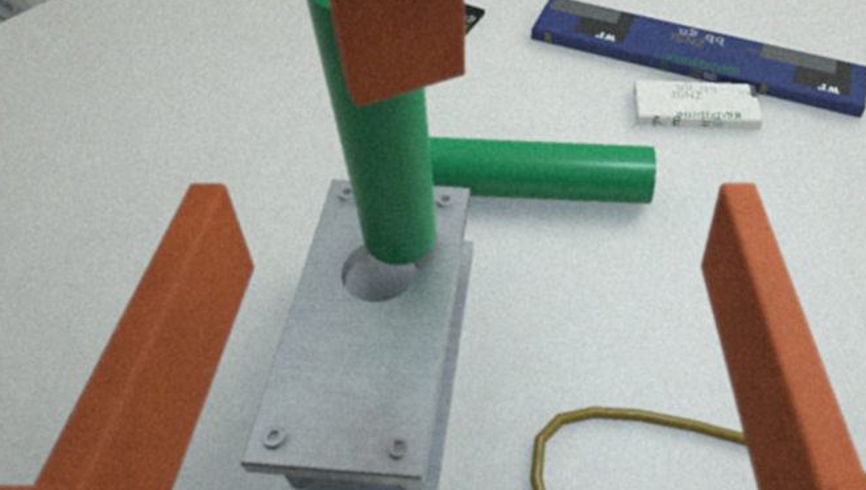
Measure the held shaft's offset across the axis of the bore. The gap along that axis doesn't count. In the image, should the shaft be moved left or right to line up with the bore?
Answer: Left

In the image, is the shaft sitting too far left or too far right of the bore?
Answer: Right

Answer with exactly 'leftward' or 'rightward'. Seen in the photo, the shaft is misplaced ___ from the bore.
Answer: rightward

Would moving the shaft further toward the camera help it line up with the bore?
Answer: Yes

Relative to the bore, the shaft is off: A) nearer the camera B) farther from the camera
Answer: B

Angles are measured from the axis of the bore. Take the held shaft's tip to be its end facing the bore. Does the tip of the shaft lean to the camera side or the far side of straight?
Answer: It leans to the far side, by 5.3°.

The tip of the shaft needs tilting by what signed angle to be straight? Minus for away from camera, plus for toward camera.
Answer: +5.3°

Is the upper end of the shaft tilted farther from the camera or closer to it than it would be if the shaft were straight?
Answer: closer
